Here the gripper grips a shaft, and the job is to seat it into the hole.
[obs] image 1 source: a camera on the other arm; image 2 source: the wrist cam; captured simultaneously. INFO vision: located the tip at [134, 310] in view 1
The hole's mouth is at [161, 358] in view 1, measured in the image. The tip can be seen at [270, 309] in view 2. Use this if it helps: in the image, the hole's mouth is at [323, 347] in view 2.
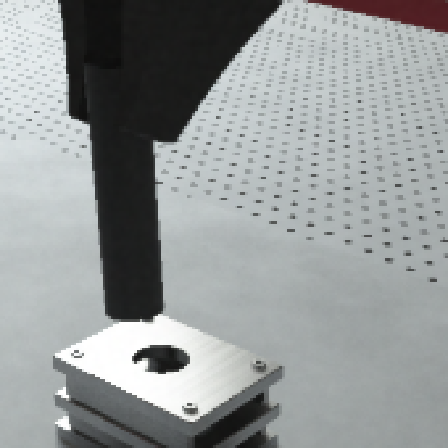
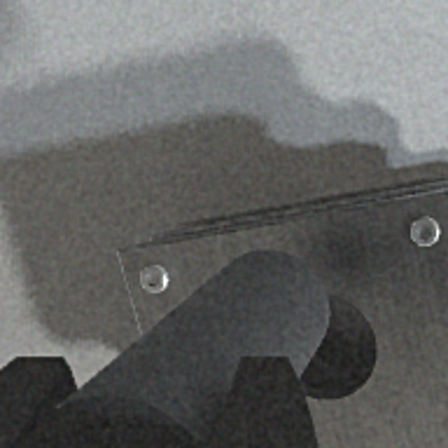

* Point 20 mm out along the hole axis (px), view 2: [288, 381]
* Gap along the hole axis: 21.3 mm
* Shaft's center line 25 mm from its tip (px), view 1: [128, 229]
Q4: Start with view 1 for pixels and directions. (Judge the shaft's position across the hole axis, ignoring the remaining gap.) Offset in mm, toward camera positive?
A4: 8.2 mm
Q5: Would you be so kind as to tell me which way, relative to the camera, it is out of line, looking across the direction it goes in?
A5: Toward the camera
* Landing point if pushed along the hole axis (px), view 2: [309, 279]
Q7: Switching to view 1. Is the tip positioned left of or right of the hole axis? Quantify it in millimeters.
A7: 8.0 mm left
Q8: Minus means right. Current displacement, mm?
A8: 8.0 mm
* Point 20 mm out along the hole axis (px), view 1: [161, 301]
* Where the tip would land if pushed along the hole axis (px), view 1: [135, 372]
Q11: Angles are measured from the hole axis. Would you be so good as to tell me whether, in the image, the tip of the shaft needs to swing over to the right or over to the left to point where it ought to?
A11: It needs to swing 4° over to the left.
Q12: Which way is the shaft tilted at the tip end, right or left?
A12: Right
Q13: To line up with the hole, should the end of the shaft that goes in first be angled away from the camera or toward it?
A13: away
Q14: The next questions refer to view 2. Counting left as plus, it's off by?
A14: 1.7 mm
